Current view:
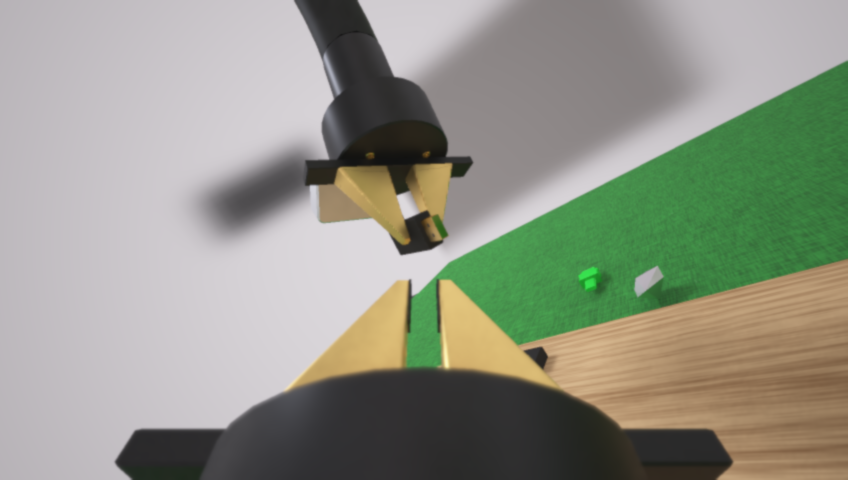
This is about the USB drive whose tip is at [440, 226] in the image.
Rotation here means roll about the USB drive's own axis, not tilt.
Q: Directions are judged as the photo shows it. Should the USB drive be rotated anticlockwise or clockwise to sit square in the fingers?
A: clockwise
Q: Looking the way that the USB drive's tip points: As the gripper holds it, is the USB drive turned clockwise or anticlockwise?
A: clockwise
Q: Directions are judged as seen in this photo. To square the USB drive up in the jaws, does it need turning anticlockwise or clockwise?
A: clockwise
